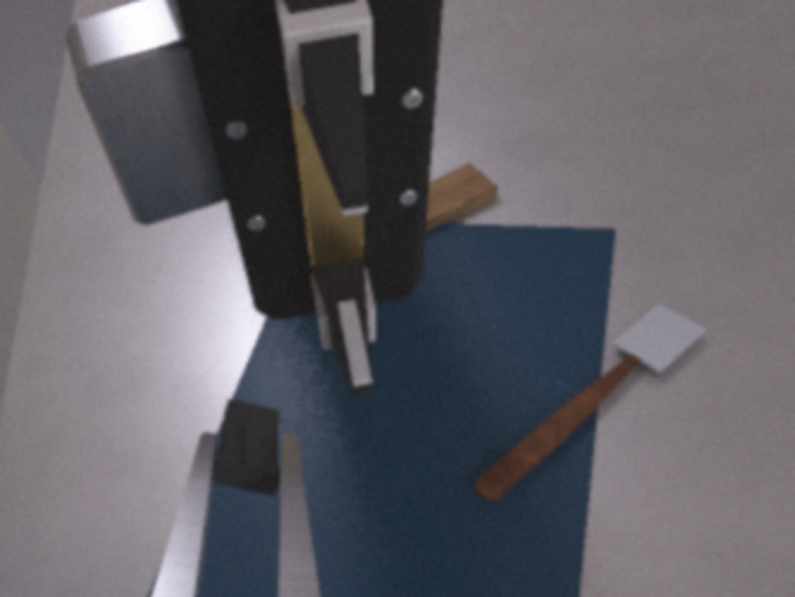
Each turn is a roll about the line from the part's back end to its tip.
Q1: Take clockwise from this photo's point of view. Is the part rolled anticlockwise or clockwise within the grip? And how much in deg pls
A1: 15° clockwise
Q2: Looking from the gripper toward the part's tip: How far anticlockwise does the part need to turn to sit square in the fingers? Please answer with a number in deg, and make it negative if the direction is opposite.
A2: +15
